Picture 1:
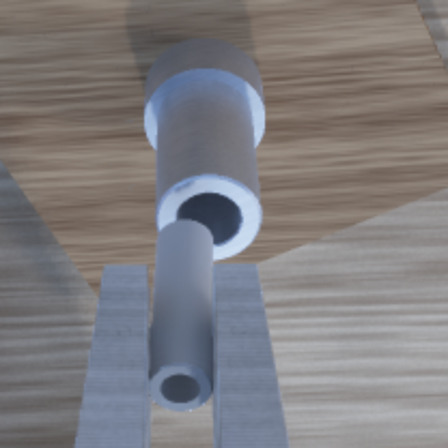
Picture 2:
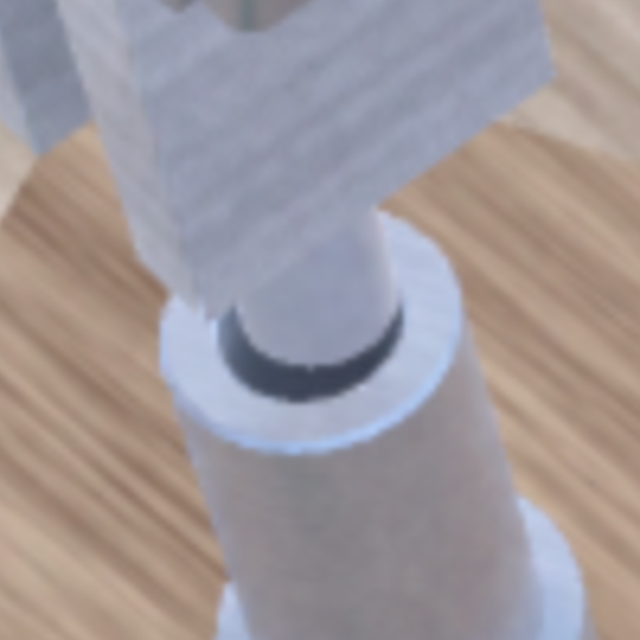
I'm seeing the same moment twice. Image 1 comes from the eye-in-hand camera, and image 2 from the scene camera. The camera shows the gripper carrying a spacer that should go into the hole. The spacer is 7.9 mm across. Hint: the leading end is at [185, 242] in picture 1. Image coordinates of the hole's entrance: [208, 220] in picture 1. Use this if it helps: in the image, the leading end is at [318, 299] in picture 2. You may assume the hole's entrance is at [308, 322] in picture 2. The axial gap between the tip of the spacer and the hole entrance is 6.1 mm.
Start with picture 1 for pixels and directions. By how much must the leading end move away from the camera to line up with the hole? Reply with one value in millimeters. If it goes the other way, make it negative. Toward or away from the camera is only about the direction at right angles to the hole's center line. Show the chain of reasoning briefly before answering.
Picture 1: leading end at [185, 242], hole at [208, 220]
Picture 2: leading end at [318, 299], hole at [308, 322]
Let g be the gap along the axis, d the offset away from picture 1's camera, and s the offset to the right in picture 1
s ≈ -3.4 mm
In picture 1 it looks 3.0 mm out along the axis: 0.58 g + 0.81 d + 0.01 s = 3.0
In picture 2 it looks 0.8 mm across the axis (right is positive): 0.91 d - 0.42 s = 0.8
Solving: g = 6.2 mm, d = -0.7 mm
Answer: 0.7
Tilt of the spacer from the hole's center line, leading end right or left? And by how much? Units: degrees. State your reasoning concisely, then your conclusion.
Leading end at [185, 242]
20 mm back along its center line: [181, 336]
If it were straight, that would be at [186, 337]
The difference has a component of 4.5 px left
At about 7.93 px/mm, that's 4.5 / 7.93 = 0.6 mm
Its rear end leans asin(0.6 / 20) = 2° that way, so its leading end points right
Answer: 2° right
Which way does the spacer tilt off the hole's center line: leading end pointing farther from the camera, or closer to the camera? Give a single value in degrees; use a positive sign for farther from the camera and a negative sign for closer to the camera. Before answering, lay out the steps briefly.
If it were straight, the spacer would be seen about 37° from end-on
It's seen about 37° from end-on
Its rear end leans 37 - 37 = 0°
Answer: 0
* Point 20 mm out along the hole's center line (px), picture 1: [212, 309]
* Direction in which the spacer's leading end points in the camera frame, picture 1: [0.00, -0.60, 0.80]
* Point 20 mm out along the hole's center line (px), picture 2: [236, 83]
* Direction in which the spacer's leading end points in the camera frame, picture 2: [0.03, 0.52, 0.85]
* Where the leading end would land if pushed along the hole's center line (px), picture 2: [340, 370]
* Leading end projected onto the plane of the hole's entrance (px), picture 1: [184, 217]
